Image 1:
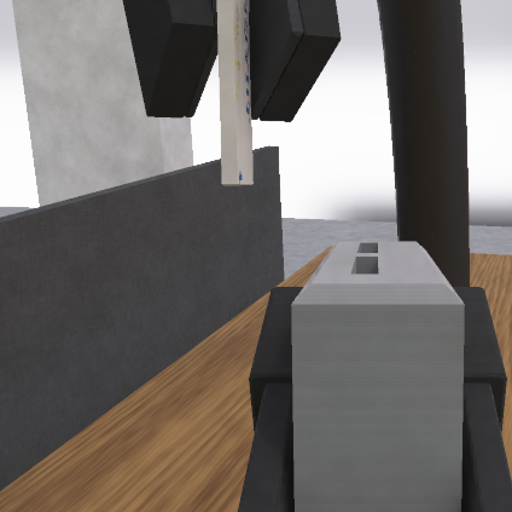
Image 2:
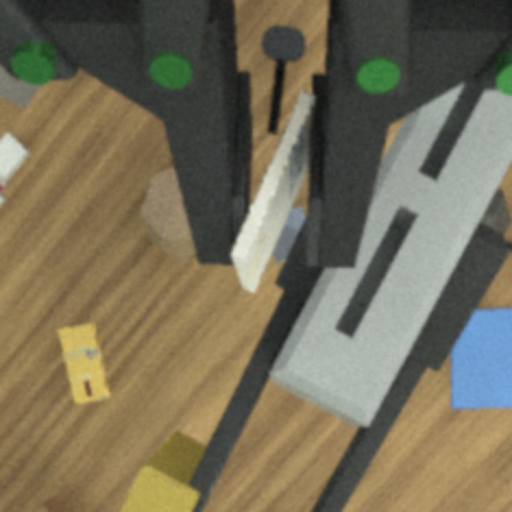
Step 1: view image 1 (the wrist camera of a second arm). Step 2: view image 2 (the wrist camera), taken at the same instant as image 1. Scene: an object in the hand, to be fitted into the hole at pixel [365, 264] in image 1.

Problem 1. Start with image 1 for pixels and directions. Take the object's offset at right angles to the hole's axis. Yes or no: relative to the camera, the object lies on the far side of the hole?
No
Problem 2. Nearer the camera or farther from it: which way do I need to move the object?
Farther from it.
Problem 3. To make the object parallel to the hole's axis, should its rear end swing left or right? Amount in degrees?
0°
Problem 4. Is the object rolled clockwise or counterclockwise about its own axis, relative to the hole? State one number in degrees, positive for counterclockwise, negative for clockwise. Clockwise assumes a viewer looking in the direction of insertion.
4
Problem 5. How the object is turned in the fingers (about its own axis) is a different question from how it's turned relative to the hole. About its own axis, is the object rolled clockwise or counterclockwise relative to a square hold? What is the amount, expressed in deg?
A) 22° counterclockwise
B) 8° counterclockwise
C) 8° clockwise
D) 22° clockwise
D
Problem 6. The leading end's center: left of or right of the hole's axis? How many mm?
left, 19.1 mm
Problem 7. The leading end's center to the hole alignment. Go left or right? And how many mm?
right, 19.1 mm
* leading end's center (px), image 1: [239, 185]
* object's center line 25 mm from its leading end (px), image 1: [234, 11]
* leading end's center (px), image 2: [276, 225]
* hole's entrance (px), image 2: [376, 272]
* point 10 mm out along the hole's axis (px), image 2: [381, 262]
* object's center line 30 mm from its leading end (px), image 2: [273, 179]
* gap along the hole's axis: 12.2 mm
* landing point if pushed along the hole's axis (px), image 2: [277, 240]
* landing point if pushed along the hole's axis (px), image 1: [241, 266]
